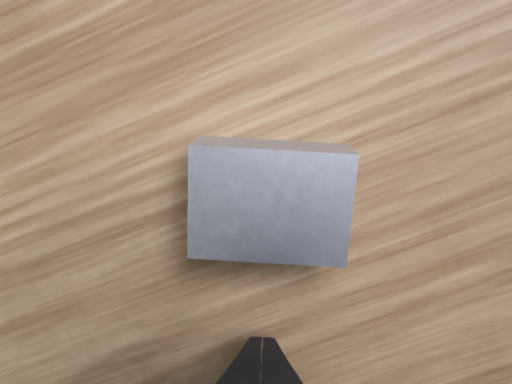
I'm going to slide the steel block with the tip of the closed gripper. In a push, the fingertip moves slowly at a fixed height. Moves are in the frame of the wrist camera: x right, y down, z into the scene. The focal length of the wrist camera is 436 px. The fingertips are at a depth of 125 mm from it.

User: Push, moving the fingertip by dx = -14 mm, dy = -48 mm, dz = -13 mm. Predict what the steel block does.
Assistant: It slides, and turns clockwise by about 45° (seen from above).
